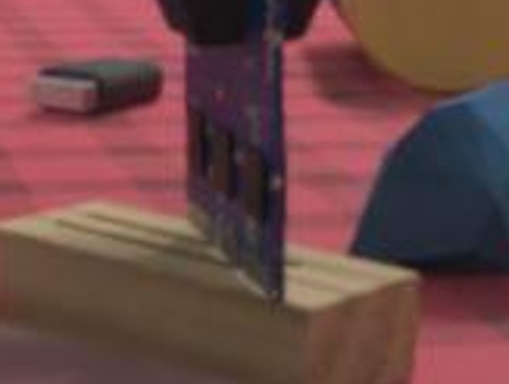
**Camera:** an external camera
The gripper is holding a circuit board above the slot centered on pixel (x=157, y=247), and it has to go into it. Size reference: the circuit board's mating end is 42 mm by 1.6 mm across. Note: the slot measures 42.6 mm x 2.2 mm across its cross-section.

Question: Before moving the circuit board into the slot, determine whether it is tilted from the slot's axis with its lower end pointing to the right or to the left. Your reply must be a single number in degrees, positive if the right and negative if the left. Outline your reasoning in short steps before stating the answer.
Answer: Lower end at (232,259)
30 mm back along its center line: (229,49)
If it were straight, that would be at (238,48)
The difference has a component of 8.3 px to the left
At about 7.28 px/mm, that's 8.3 / 7.28 = 1.1 mm
Its top leans asin(1.1 / 30) = 2° that way, so its lower end points to the right
Answer: 2
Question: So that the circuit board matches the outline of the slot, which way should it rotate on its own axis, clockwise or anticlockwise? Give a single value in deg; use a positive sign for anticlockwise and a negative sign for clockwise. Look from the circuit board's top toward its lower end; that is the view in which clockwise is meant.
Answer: 33
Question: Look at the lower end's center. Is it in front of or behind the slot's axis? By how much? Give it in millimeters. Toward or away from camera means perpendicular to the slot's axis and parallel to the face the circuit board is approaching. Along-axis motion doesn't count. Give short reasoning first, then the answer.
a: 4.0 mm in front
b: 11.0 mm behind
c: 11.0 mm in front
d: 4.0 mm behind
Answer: Lower end at (232,259), slot at (157,247)
Gap along the axis ≈ 1.4 mm
Pushed straight in, it lands at (231,268)
Its miss has a component of 19.7 px toward the viewer
Scale that way ≈ 1.79 px/mm
Offset = 19.7 / 1.79 = 11.0 mm
Answer: c
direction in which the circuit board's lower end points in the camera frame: [0.02, 0.97, 0.24]
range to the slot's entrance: 24.7 cm
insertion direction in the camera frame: [-0.02, 0.98, 0.22]
